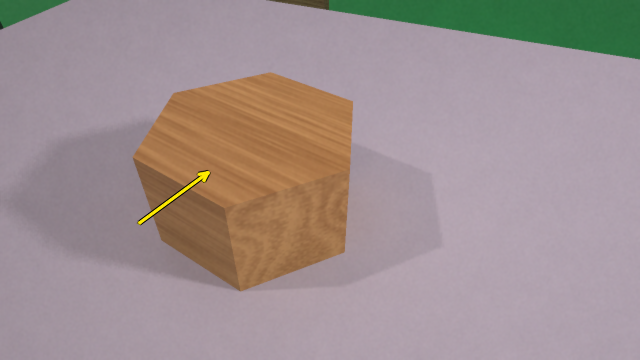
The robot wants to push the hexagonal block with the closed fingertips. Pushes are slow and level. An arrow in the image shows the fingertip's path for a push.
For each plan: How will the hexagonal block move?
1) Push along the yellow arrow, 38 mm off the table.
It slides along with almost no turn.
